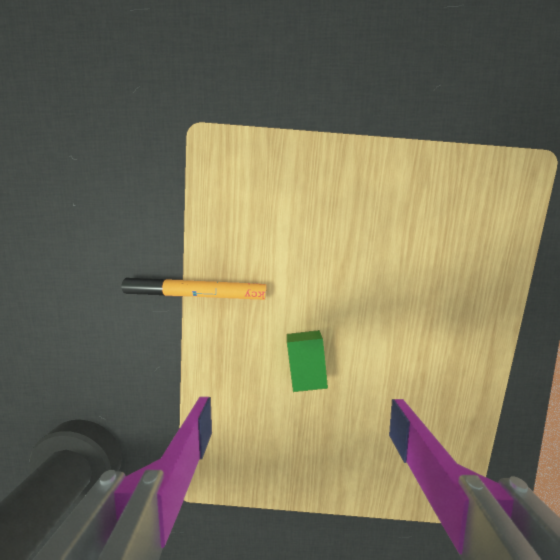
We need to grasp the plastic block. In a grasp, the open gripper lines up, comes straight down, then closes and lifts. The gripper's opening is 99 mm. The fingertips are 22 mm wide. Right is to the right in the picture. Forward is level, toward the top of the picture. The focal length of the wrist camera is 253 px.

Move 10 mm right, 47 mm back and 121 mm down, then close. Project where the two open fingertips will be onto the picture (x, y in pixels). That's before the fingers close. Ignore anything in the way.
(254, 377) and (348, 378)

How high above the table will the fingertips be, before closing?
8 mm

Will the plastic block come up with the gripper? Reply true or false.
true

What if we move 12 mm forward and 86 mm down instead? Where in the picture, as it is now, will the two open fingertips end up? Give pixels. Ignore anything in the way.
(238, 337) and (350, 338)

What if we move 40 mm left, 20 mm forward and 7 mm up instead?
(130, 388) and (320, 390)

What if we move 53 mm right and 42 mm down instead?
(301, 376) and (441, 378)

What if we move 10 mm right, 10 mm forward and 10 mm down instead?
(232, 387) and (401, 389)
